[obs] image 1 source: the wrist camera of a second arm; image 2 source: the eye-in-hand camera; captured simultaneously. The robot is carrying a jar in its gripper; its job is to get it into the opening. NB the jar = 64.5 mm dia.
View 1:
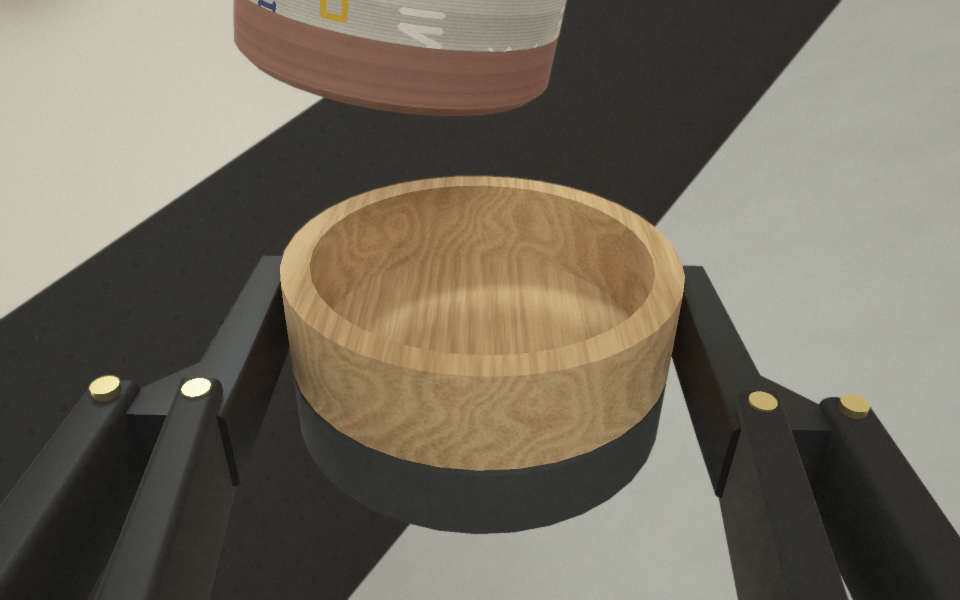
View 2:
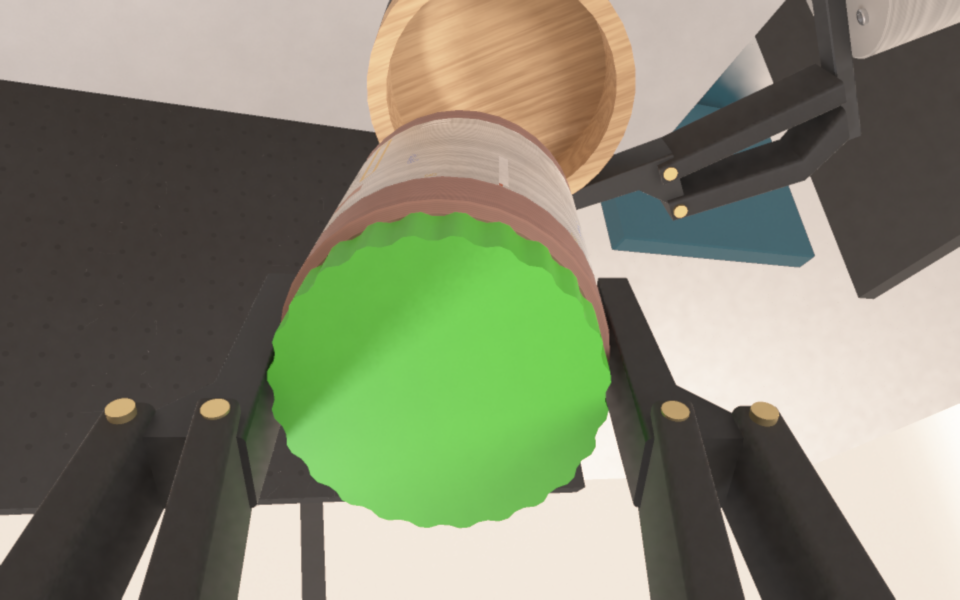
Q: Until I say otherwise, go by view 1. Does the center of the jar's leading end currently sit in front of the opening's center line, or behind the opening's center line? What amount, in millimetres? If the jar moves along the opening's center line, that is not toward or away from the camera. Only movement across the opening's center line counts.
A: 22.3 mm behind
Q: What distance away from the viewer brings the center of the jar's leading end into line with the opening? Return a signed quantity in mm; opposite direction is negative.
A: -22.3
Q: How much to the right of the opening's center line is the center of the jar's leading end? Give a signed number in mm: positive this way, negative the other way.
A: -17.9
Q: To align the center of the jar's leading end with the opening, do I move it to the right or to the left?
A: right
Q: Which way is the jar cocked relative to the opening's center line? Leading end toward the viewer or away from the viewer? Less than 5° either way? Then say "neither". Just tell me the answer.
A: neither
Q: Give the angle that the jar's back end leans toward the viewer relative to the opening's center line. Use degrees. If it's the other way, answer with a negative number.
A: 1
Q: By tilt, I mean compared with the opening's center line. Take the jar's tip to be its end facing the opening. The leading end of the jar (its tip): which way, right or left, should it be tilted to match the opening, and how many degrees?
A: Right, 8°
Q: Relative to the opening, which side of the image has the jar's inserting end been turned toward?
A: Left
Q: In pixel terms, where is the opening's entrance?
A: (482, 254)
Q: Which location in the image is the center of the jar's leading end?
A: (395, 62)
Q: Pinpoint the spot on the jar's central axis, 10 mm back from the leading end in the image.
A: (400, 13)
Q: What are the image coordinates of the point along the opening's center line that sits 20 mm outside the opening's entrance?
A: (484, 164)
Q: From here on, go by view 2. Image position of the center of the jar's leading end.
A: (462, 220)
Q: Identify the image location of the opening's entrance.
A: (501, 96)
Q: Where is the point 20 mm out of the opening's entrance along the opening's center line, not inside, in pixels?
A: (505, 118)
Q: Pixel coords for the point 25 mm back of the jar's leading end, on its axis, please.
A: (458, 252)
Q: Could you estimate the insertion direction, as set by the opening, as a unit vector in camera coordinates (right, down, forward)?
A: [-0.03, -0.55, 0.84]
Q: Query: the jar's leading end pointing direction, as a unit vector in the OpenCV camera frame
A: [0.02, -0.43, 0.90]
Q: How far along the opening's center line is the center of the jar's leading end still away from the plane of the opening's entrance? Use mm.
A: 33.6 mm
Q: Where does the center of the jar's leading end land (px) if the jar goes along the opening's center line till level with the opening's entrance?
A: (461, 173)
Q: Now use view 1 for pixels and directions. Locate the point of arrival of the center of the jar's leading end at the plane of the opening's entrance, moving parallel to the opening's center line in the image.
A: (400, 208)
